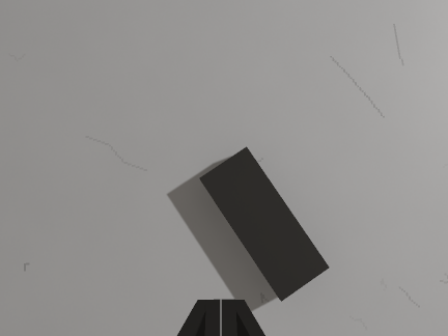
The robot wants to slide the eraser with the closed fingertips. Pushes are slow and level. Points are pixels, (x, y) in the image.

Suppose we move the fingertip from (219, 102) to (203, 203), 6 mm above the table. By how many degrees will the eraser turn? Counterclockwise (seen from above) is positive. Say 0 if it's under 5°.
29

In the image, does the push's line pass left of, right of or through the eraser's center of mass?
Left of it

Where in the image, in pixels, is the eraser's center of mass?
(262, 222)

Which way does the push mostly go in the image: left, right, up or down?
down
